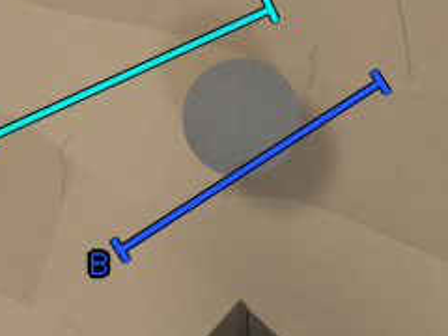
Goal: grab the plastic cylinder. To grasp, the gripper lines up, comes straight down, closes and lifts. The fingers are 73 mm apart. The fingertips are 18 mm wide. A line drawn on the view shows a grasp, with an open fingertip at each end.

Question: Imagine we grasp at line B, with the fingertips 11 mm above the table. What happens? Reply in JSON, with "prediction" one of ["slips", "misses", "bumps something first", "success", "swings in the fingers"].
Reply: {"prediction": "success"}
